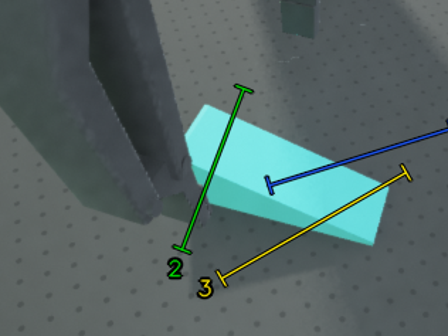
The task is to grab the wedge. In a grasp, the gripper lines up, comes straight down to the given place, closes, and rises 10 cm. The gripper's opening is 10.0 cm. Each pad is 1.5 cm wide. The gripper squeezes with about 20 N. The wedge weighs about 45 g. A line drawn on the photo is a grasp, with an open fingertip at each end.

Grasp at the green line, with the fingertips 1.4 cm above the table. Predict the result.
It's held firmly, and lifts cleanly.
